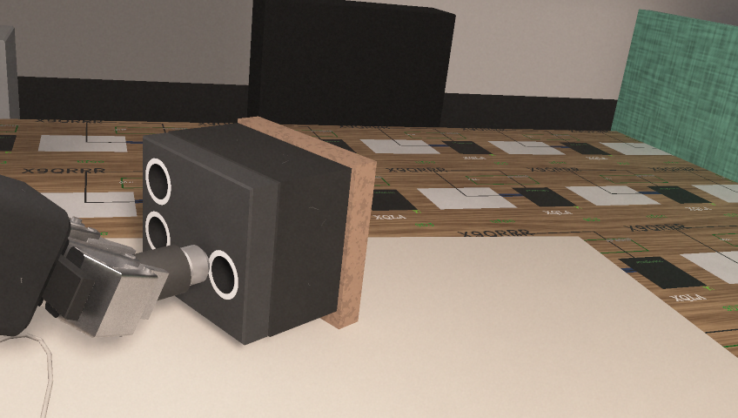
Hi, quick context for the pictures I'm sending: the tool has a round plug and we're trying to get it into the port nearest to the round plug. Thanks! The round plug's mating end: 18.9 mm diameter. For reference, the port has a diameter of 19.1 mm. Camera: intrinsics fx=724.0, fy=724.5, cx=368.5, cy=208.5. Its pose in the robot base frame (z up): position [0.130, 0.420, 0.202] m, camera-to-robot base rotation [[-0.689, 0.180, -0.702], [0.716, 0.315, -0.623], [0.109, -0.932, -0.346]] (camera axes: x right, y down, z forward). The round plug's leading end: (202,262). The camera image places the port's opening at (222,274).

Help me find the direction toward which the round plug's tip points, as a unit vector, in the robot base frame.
[-1.00, 0.00, 0.00]
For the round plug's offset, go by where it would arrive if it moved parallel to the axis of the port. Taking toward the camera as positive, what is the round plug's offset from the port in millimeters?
-10 mm
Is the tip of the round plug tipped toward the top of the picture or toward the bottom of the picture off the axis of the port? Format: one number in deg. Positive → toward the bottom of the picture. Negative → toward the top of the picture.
0
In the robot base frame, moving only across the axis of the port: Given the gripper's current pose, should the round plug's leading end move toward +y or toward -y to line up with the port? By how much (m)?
0.013 m +y
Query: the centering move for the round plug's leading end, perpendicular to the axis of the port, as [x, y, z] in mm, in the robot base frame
[0.0, 13.1, -2.5]
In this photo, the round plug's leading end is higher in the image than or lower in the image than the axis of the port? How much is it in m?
0.009 m higher
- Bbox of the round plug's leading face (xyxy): [194, 249, 209, 275]
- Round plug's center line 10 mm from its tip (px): (184,266)
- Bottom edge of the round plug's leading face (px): (205,274)
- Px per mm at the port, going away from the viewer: 1.1
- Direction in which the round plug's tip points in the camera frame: [0.69, -0.18, 0.70]
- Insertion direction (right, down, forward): [0.69, -0.18, 0.70]
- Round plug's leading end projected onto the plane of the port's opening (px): (207,260)
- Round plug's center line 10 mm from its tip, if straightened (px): (184,266)
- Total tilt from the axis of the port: 0°
